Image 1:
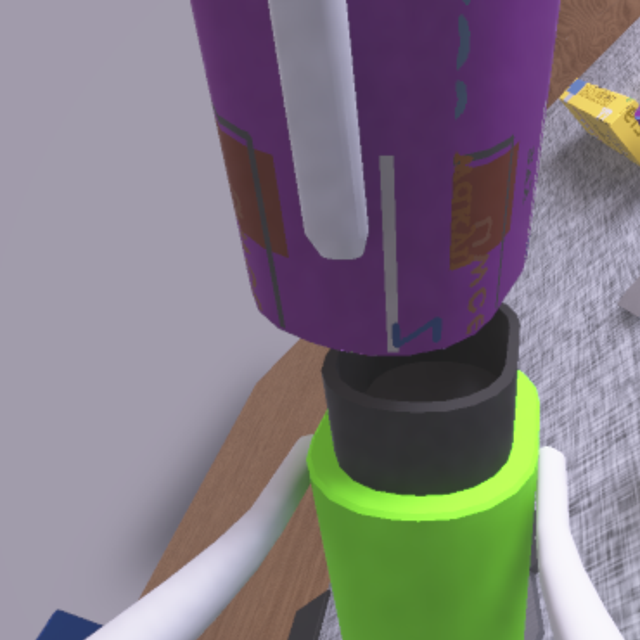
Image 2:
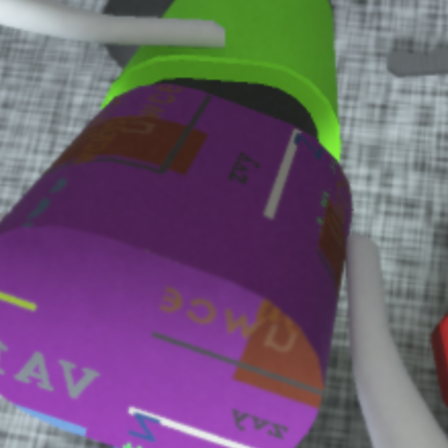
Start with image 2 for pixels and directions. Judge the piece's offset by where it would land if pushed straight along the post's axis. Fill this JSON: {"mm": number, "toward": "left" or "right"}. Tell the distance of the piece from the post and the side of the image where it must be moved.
{"mm": 1, "toward": "left"}

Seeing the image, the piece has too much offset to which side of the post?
The right

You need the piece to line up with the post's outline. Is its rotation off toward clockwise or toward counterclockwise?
It's off toward clockwise.

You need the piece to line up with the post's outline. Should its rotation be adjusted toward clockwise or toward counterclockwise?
It should be adjusted toward counterclockwise.

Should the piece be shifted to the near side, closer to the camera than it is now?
No

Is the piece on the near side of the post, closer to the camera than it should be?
Yes

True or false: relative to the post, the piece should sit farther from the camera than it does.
True

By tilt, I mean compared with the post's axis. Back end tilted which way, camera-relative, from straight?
Away from the camera.

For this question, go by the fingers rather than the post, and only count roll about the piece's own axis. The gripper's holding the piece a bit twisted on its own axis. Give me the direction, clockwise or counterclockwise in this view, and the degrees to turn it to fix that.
Counterclockwise, 15°

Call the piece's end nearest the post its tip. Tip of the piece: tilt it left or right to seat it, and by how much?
Left by 6°

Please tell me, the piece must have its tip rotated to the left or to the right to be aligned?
To the left.
